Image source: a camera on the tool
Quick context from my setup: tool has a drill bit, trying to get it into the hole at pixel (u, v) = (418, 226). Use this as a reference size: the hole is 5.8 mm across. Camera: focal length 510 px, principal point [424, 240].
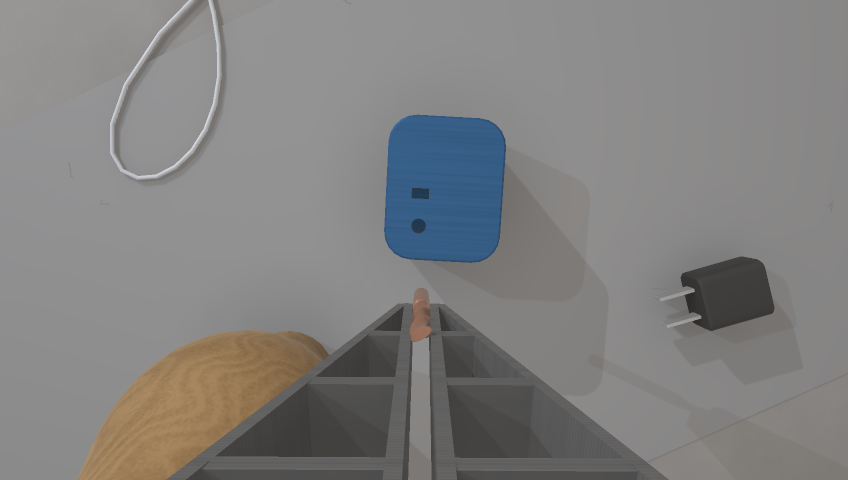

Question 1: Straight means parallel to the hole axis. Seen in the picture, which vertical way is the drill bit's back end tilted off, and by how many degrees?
Up, 3.7°

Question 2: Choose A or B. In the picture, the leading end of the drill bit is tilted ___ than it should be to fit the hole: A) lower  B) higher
A

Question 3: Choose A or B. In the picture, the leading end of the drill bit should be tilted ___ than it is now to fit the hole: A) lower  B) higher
B

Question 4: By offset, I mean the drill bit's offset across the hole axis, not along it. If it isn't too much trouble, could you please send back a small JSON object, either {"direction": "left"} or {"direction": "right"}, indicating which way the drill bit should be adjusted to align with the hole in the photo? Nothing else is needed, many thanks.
{"direction": "left"}

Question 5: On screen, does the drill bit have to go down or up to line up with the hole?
Up

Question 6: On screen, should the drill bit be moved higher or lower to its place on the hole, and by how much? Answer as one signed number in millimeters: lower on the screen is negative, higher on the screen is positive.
+21.6 mm
